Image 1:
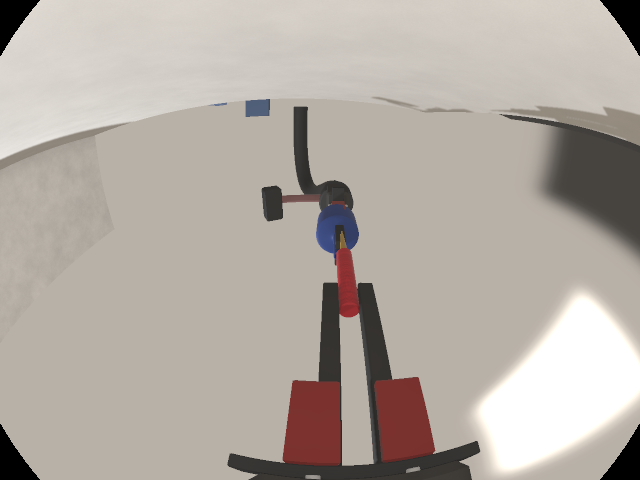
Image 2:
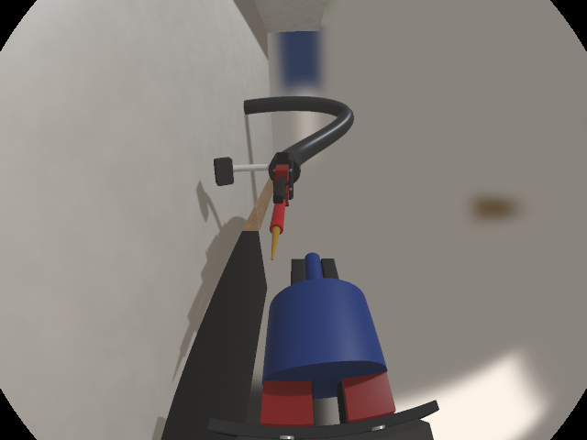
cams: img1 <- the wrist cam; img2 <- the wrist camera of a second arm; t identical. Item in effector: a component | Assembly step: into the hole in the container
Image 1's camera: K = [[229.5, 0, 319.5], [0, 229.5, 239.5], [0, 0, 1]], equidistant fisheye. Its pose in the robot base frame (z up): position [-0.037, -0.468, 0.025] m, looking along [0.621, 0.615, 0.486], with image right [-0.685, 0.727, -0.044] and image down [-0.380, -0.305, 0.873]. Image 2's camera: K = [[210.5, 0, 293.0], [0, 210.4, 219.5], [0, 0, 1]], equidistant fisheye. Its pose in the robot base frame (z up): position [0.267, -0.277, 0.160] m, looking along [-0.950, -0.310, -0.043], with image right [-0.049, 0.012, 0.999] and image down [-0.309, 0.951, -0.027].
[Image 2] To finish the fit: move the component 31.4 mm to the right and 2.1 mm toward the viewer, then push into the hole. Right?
Yes. It's already straight, so go ahead.
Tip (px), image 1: (341, 231)
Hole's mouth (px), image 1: (338, 256)
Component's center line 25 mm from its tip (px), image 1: (342, 242)
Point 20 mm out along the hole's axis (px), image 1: (339, 266)
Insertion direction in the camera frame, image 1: [0.04, -0.46, 0.89]
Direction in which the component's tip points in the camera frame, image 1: [0.04, -0.46, 0.89]
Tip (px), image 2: (272, 259)
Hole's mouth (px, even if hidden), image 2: (312, 258)
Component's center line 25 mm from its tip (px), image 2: (274, 242)
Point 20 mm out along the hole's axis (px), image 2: (310, 244)
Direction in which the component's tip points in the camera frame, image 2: [0.00, 0.46, -0.89]
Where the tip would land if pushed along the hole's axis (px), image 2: (272, 260)
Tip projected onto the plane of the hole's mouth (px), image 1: (341, 231)
